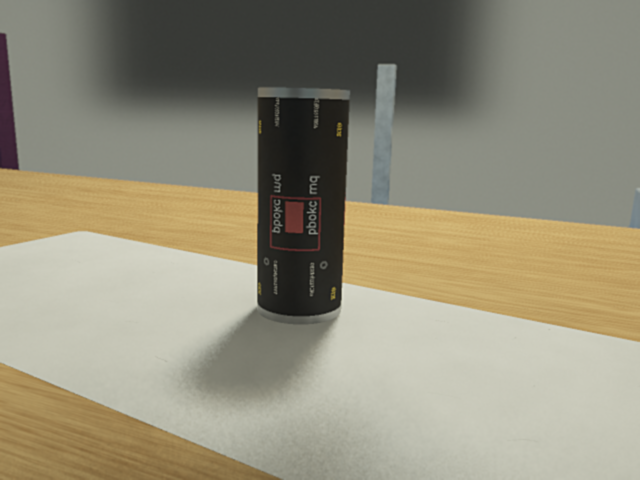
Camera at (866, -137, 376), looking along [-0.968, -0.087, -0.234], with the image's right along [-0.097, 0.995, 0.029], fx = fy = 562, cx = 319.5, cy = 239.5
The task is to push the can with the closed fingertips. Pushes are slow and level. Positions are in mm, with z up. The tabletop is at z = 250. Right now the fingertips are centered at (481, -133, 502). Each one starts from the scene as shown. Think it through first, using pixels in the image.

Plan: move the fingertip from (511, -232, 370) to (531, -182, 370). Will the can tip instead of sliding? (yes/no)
Center of mass: (301, 204)
Path: (222, 110) to (298, 113)
The push is 120 mm up, and the edge of the base is 26 mm past the center of mass.
Tipping takes table friction over about 0.2, and most tables have more.
Answer: yes

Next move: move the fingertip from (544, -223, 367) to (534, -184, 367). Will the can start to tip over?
Center of mass: (301, 204)
Path: (224, 118) to (293, 119)
The push is 117 mm up, and the edge of the base is 26 mm past the center of mass.
Tipping takes table friction over about 0.2, and most tables have more.
Answer: Yes
